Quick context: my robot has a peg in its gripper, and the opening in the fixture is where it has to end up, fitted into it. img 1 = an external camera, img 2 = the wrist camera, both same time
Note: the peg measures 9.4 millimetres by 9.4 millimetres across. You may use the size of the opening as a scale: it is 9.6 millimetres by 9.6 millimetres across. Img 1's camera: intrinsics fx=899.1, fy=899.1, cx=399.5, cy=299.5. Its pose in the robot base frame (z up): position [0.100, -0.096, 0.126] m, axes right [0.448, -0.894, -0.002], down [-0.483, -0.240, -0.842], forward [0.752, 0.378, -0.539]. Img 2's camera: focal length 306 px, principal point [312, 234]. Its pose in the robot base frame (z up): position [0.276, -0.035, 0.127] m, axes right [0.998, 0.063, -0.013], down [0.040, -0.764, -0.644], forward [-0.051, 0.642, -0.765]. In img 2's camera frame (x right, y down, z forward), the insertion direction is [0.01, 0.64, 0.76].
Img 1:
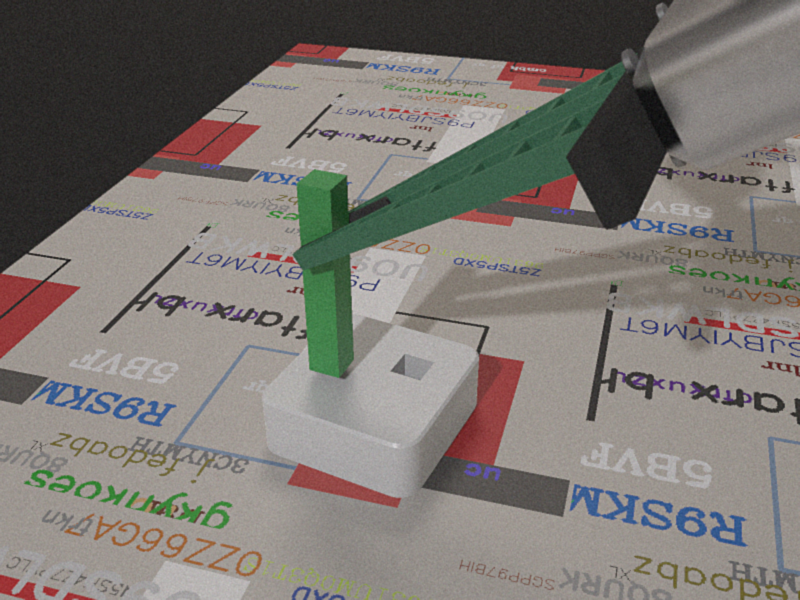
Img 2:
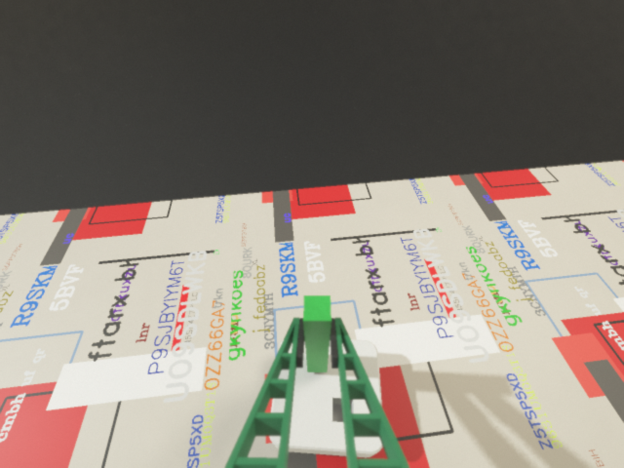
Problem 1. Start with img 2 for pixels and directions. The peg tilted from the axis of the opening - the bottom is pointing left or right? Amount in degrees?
0°
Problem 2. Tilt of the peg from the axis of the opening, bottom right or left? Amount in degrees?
0°
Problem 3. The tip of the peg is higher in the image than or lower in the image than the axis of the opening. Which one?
Higher
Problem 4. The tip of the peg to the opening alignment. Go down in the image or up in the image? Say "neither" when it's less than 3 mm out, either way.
Down
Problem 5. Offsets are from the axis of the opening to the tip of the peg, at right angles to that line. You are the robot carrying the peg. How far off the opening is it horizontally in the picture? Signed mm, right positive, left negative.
-11.4 mm
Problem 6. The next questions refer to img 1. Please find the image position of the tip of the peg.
[331, 364]
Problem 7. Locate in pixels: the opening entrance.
[412, 366]
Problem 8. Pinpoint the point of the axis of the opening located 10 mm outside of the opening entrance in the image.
[412, 338]
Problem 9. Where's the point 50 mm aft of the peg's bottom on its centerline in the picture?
[323, 205]
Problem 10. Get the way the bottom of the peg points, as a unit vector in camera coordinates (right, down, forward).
[0.00, 0.84, 0.54]
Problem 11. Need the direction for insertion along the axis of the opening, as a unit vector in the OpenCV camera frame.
[0.00, 0.84, 0.54]
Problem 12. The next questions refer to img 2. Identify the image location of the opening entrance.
[343, 410]
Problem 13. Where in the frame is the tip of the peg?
[317, 362]
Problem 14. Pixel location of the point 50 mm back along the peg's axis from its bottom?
[317, 317]
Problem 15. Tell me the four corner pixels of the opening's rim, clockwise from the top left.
[332, 397], [353, 398], [354, 423], [332, 421]
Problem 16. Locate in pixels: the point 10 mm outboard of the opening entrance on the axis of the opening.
[344, 405]
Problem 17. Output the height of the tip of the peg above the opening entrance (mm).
2.7 mm
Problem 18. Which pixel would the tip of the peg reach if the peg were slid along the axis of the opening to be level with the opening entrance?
[317, 363]
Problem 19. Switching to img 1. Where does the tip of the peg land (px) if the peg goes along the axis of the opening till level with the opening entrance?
[332, 372]
